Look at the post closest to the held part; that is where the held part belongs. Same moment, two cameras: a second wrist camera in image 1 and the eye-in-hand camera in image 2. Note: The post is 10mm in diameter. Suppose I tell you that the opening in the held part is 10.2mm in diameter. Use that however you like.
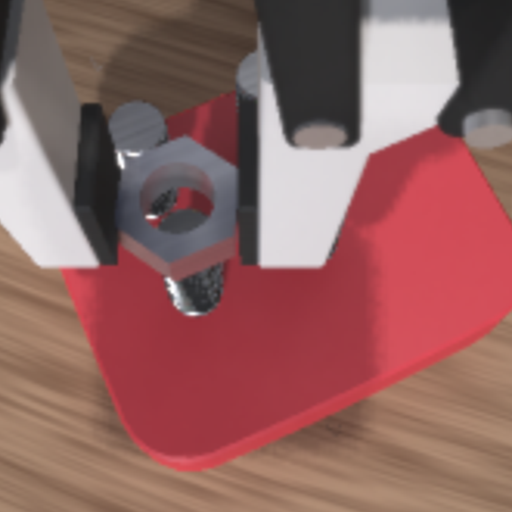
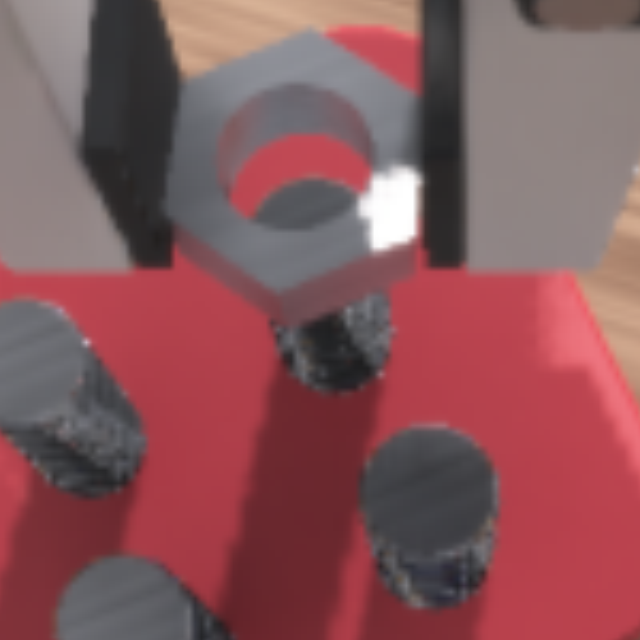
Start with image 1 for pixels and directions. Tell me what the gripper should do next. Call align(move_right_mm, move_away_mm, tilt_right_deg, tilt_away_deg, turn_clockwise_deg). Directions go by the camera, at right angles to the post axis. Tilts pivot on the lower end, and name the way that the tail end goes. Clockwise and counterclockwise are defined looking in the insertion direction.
align(0.1, 0.0, 0, 0, 0)
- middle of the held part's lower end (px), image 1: (182, 220)
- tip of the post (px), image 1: (185, 237)
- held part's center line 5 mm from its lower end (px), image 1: (179, 207)
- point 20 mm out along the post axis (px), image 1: (175, 183)
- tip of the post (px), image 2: (311, 237)
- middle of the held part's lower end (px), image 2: (304, 202)
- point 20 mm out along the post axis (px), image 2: (287, 130)
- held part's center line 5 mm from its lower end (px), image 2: (299, 176)
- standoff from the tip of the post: 7.1 mm
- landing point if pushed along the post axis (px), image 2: (312, 236)
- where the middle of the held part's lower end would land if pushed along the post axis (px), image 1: (185, 238)
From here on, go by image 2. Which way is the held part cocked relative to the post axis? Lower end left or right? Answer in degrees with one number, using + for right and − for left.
0
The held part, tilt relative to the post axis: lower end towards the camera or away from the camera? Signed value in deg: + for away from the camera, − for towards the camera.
0
